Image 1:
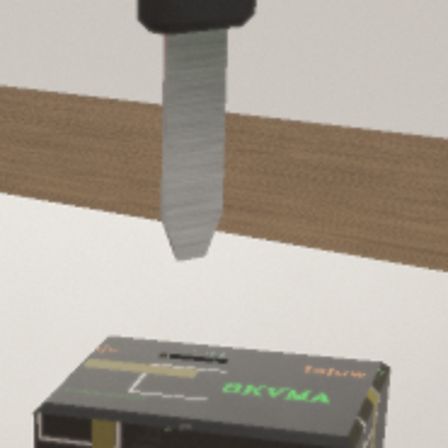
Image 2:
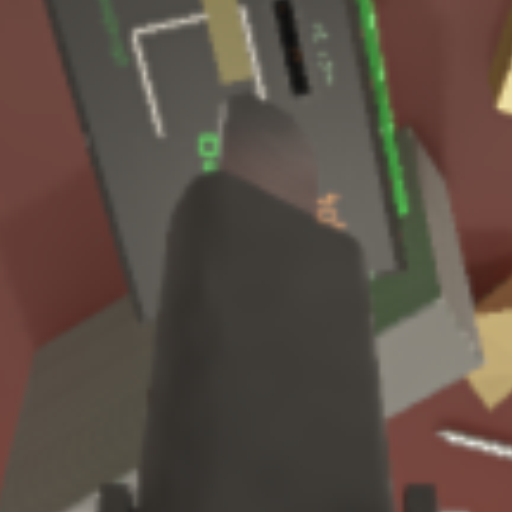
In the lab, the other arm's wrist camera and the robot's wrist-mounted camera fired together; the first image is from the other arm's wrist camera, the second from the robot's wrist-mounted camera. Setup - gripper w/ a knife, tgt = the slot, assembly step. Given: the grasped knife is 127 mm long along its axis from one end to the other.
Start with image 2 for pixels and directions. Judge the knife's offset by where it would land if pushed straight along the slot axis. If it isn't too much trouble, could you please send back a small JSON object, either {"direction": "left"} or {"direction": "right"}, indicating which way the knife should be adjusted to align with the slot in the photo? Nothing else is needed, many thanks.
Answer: {"direction": "right"}
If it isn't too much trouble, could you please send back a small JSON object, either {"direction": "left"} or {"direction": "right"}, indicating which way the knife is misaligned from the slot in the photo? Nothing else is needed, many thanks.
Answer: {"direction": "left"}
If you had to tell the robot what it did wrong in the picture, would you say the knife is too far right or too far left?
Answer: I'd say it's too far left.
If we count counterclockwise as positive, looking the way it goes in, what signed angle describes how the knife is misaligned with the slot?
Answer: 48.7°
